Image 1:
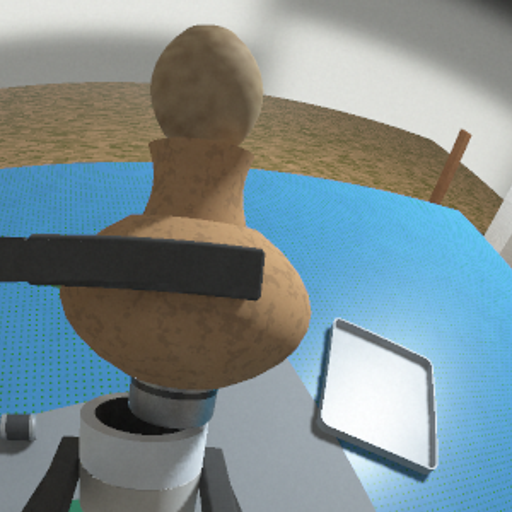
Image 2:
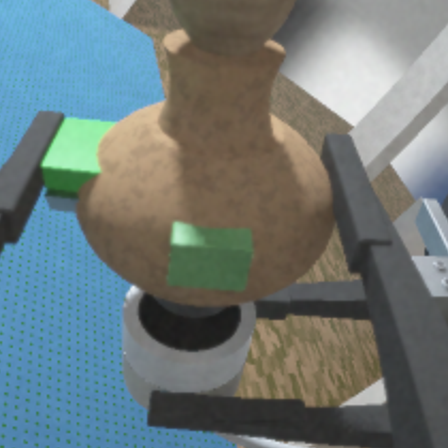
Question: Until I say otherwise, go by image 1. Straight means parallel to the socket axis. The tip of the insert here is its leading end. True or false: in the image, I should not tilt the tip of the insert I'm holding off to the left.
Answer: True

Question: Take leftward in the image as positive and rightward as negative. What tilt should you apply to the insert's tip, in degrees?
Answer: -2.2°

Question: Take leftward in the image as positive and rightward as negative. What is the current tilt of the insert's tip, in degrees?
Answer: 2.2°

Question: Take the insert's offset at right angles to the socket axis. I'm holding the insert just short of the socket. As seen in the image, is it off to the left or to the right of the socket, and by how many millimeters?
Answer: To the right, 5.9 mm

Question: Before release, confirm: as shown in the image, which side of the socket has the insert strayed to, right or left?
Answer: Right
